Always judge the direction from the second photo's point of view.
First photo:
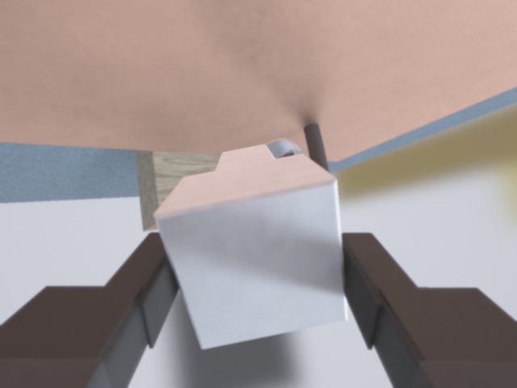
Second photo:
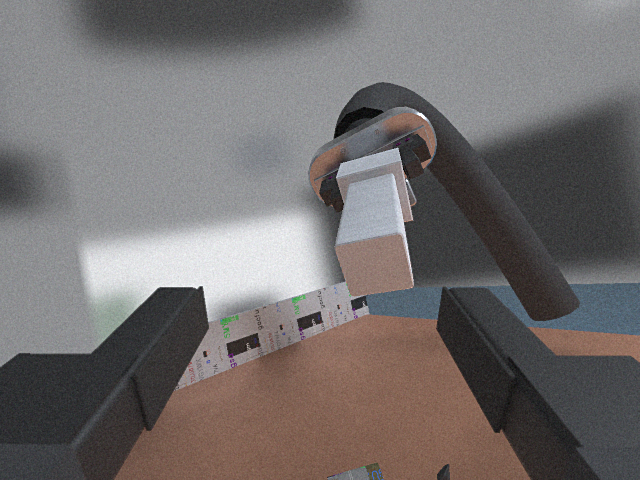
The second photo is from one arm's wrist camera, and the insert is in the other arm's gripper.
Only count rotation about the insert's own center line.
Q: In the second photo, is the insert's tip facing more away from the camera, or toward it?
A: toward
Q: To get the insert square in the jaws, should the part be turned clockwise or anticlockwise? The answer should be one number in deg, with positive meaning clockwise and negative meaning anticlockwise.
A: -10
